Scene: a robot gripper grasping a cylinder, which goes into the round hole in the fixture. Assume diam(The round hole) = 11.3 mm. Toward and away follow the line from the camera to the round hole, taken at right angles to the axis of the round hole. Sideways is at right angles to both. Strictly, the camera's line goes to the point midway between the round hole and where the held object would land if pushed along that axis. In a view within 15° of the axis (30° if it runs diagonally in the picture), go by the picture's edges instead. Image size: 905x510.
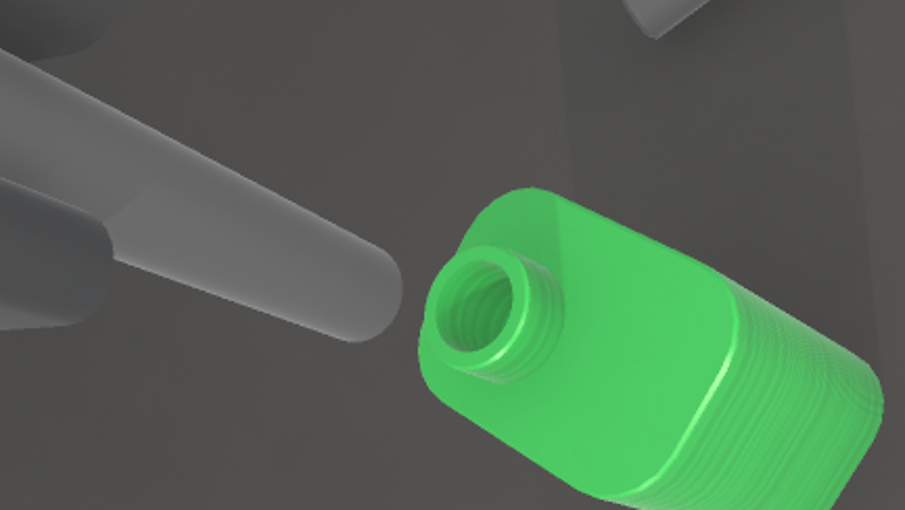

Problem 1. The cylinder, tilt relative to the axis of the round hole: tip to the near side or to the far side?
far side

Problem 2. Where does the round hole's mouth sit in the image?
(473, 306)

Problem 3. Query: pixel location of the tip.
(361, 294)

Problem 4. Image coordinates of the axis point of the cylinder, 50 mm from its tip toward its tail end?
(78, 171)

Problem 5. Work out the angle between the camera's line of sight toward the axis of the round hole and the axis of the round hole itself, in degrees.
39°

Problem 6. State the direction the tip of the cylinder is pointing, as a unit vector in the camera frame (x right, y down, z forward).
[0.45, 0.00, 0.89]

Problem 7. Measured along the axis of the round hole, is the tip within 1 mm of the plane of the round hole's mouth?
no

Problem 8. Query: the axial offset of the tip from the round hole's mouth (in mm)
16.7 mm

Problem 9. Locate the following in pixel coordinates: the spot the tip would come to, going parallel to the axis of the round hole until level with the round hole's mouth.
(449, 328)
